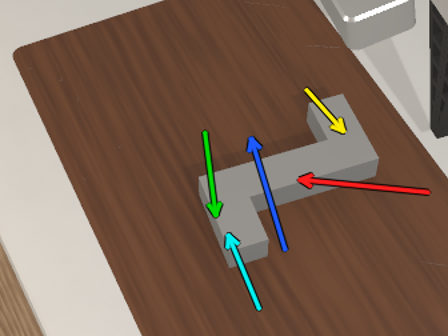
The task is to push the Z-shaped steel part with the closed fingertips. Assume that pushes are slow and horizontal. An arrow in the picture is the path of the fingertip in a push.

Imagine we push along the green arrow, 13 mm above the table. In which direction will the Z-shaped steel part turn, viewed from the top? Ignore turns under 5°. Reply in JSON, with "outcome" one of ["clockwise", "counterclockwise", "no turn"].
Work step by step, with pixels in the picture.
The push goes from (205, 132) to (215, 214).
In the picture, it goes mostly down.
The center of mass is at (288, 176). Projected to the push's height, it's at (289, 172).
The push's line passes left of the center of mass.
Pushing down, left of the center of mass, turns it counterclockwise.
Answer: {"outcome": "counterclockwise"}
